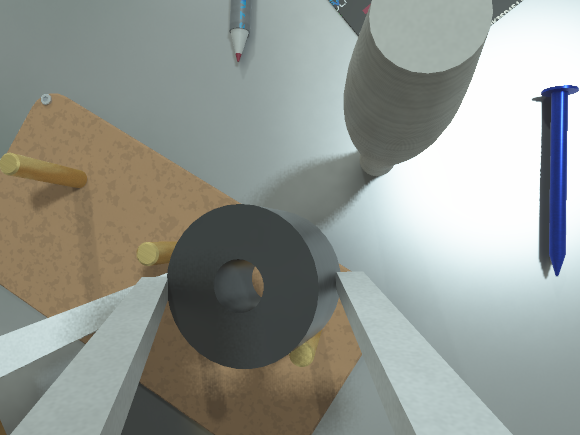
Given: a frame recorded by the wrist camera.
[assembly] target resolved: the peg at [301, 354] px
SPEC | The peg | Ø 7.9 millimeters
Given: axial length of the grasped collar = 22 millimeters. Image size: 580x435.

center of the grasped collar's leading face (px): (272, 278)
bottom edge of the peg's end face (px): (301, 365)
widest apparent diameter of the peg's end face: 21 px
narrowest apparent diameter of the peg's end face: 20 px
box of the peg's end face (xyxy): [291, 344, 311, 365]
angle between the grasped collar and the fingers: 27.8 deg
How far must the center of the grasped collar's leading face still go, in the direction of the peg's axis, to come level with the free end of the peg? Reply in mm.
Hard to tell when looking along the axis: about 32 to 50 mm. A look from the side would settle it.
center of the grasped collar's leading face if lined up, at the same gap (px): (288, 387)
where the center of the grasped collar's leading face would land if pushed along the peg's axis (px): (289, 270)
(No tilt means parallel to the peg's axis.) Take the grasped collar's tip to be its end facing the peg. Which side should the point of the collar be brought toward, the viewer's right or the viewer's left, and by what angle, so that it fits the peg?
The viewer's left, 10.6°
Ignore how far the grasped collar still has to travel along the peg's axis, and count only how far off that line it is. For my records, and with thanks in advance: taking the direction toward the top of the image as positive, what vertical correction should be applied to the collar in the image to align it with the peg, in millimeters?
-26.2 mm
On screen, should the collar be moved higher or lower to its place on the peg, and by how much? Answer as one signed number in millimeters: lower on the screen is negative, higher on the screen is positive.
-26.2 mm
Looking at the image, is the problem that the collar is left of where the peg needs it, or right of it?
It's left of it.
